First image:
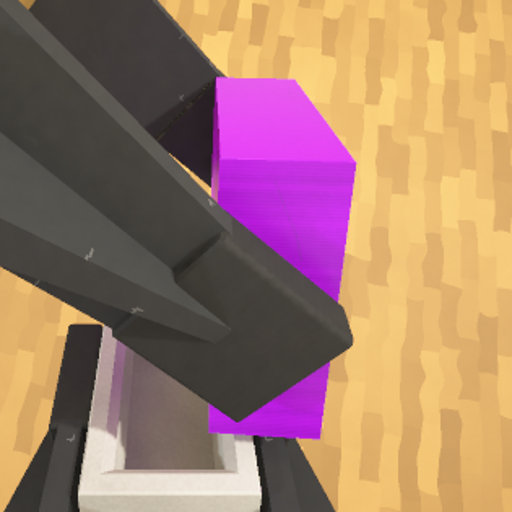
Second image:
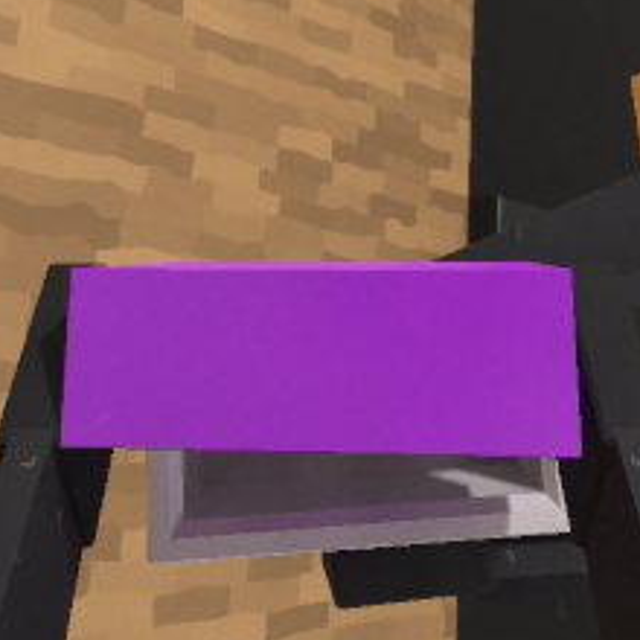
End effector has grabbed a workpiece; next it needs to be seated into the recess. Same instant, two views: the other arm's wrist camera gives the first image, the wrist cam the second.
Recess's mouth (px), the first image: [169, 340]
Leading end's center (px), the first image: [251, 330]
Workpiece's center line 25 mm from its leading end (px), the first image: [258, 230]
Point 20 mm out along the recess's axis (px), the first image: [169, 269]
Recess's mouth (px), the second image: [360, 441]
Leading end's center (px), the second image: [353, 322]
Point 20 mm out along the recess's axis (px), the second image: [364, 469]
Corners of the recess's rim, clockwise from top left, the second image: [178, 388], [531, 361], [546, 495], [181, 524]
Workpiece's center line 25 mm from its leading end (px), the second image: [337, 336]
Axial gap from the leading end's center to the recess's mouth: 3.1 mm
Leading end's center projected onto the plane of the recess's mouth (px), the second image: [352, 321]
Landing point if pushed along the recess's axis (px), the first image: [250, 341]

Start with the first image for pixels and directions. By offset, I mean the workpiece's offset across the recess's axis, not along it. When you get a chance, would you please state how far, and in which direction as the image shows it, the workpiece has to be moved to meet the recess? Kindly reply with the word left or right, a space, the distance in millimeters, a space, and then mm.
left 18.3 mm

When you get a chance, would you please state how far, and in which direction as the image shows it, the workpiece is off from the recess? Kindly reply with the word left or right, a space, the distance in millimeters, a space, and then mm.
right 18.3 mm

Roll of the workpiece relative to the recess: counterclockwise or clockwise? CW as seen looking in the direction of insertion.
Clockwise

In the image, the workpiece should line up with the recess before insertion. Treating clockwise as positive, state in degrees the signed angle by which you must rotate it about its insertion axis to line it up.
-4.0°

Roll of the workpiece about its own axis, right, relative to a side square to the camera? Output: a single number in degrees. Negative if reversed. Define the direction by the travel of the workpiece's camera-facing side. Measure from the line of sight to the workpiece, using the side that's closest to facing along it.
6.8

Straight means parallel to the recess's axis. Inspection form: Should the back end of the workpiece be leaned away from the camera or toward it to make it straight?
The back end should be leaned 5.9° toward the camera.

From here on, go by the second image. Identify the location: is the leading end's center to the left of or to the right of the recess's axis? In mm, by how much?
1.1 mm left
